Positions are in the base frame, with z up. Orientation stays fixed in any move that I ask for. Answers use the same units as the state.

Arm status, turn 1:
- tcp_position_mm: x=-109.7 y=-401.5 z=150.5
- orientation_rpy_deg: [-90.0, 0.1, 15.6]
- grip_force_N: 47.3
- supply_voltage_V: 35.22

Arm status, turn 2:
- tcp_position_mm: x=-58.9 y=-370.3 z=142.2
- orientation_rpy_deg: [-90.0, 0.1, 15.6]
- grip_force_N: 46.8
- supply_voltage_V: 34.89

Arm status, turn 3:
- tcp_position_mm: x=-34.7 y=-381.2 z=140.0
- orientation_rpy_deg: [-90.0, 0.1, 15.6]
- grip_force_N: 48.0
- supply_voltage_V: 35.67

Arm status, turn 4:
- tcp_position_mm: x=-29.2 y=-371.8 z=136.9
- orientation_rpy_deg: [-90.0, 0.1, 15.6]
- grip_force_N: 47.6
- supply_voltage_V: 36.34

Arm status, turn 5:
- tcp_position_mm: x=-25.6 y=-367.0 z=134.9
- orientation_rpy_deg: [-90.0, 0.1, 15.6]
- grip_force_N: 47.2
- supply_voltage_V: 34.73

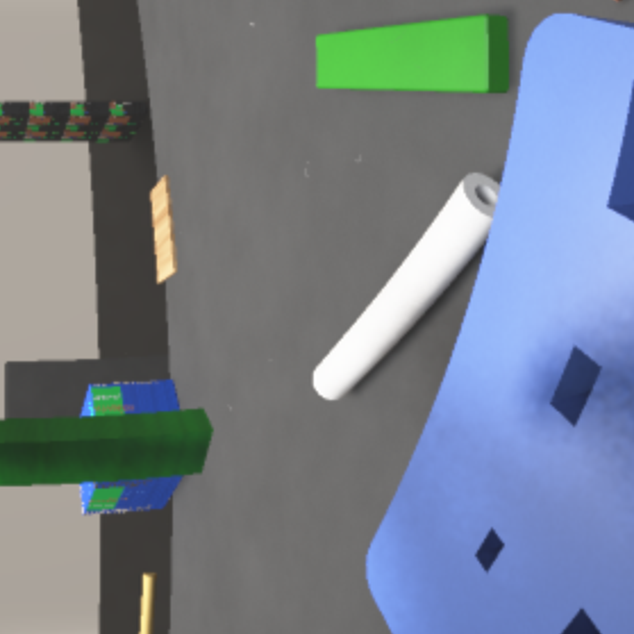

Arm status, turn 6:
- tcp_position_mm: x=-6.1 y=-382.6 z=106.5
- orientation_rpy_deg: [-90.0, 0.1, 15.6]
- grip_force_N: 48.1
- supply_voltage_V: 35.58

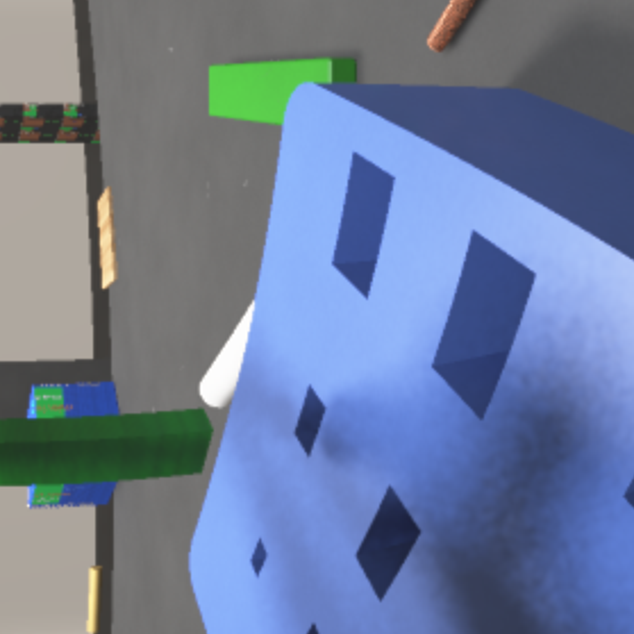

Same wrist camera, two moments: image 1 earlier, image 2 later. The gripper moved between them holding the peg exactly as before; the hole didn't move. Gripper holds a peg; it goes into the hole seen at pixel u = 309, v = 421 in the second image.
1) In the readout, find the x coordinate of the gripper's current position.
-6.1 mm
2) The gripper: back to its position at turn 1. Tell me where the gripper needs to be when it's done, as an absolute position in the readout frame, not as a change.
x=-109.7 y=-401.5 z=150.5
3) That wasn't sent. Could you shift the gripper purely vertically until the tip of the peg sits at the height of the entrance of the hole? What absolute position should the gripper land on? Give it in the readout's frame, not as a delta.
x=-6.1 y=-382.6 z=90.6
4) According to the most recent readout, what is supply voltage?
35.58 V
